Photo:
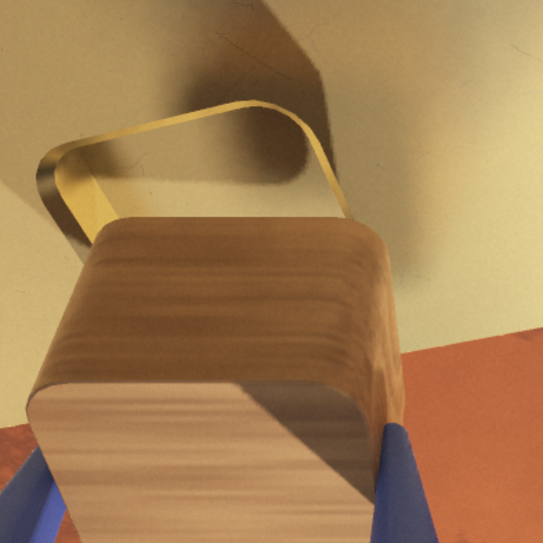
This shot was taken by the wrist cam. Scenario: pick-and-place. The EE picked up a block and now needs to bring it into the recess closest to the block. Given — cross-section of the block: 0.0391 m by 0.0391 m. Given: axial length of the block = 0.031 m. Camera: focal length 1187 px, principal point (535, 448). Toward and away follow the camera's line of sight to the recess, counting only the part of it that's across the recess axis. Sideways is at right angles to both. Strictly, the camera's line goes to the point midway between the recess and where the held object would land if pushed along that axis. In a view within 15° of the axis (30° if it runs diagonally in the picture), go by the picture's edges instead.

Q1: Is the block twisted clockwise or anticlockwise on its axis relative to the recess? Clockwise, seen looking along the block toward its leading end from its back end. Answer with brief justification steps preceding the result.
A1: Across its leading end, its midline runs from (120, 330) to (398, 330)
Matched to the recess, that would run from (134, 357) to (390, 302)
So it's rolled about 15° clockwise
Final answer: Clockwise
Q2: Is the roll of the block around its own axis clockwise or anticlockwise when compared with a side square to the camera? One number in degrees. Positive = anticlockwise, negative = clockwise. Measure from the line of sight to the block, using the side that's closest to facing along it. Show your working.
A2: Across its leading end, its midline runs from (120, 330) to (398, 330)
Square to the camera, that would run from (116, 294) to (394, 364)
So it's rolled about 19° anticlockwise
Final answer: 19
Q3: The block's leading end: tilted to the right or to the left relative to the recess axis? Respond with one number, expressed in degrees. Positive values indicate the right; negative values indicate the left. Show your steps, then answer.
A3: Leading end at (259, 330)
30 mm back along its center line: (220, 490)
If it were straight, that would be at (211, 487)
The difference has a component of 9.5 px to the right
At about 8.34 px/mm, that's 9.5 / 8.34 = 1.1 mm
Its back end leans asin(1.1 / 30) = 2° that way, so its leading end points to the left
Final answer: -2
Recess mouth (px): (219, 248)
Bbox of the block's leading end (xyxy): [82, 215, 408, 427]
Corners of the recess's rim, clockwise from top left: (31, 164), (286, 103), (388, 323), (163, 366)
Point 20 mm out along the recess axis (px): (187, 334)
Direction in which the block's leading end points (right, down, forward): [0.00, -0.73, 0.69]
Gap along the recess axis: 18.0 mm
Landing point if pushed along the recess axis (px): (282, 253)
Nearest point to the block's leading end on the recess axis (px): (191, 324)
